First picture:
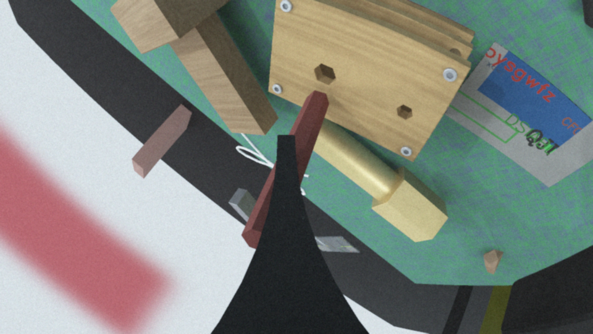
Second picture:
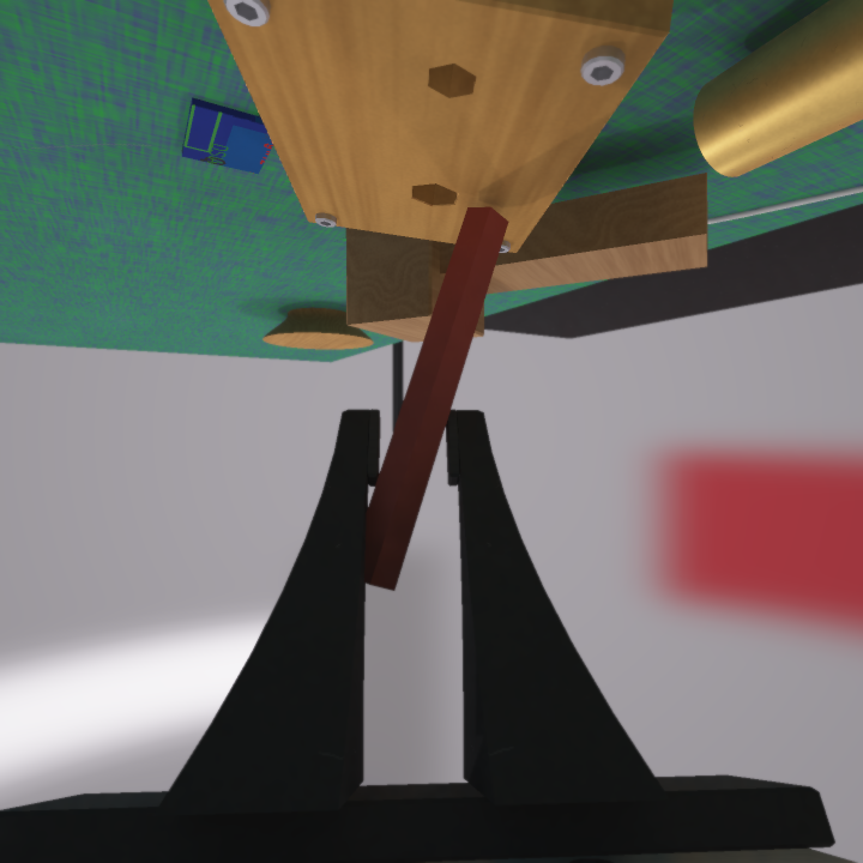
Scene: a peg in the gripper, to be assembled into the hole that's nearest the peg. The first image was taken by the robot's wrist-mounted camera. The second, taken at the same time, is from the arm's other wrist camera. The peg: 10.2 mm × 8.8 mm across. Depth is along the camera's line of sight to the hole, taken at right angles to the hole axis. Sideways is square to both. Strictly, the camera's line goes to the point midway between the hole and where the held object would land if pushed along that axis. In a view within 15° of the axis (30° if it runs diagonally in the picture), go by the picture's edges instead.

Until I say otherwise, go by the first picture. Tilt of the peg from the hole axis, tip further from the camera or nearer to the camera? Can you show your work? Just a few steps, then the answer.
Tip at (318, 100)
30 mm back along its center line: (301, 139)
If it were straight, that would be at (282, 144)
The difference has a component of 12.3 px nearer to the camera
At about 1.64 px/mm, that's 12.3 / 1.64 = 7.5 mm
Its tail end leans asin(7.5 / 30) = 14° that way, so its tip points further from the camera
=> further
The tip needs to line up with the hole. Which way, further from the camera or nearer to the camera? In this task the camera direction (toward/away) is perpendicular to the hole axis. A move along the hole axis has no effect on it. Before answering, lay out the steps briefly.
The first picture: tip at (318, 100), hole at (324, 74)
The second picture: tip at (485, 222), hole at (434, 195)
Let g be the gap along the axis, d the offset away from the first picture's camera, and s the offset to the right in the first picture
s ≈ 4.8 mm
In the first picture it looks 10.4 mm out along the axis: 0.64 g + 0.77 d - 0.02 s = 10.4
In the second picture it looks 3.5 mm out along the axis: 0.92 g + 0.15 d - 0.37 s = 3.5
Solving: g = 4.1 mm, d = 10.3 mm
=> nearer
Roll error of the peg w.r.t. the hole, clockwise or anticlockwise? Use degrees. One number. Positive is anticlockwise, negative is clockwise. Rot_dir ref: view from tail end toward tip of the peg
0
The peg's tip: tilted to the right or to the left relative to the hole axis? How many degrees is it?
8° left
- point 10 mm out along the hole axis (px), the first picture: (314, 86)
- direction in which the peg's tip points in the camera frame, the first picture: [0.25, -0.64, 0.73]
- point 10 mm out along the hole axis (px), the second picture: (428, 243)
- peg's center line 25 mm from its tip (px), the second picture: (451, 328)
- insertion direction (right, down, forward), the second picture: [0.13, -0.99, -0.01]
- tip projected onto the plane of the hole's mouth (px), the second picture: (488, 202)
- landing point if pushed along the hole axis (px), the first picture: (322, 95)
